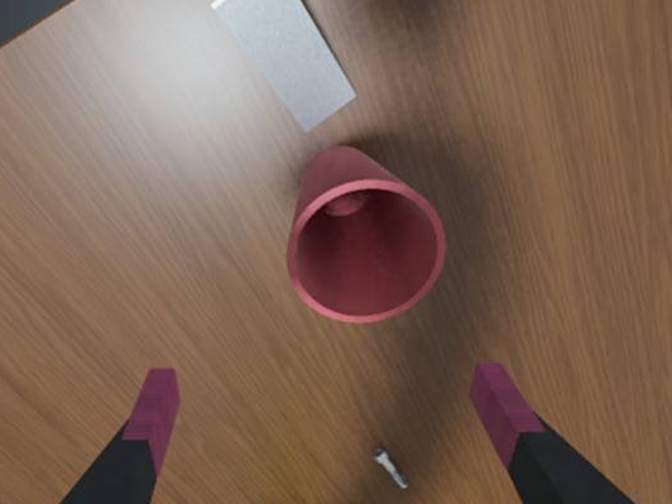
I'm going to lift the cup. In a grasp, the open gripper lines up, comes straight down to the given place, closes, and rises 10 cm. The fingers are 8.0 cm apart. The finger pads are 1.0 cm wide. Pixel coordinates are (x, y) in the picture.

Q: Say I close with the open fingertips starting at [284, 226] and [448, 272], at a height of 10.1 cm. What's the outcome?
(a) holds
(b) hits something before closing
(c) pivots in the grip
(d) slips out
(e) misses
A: a
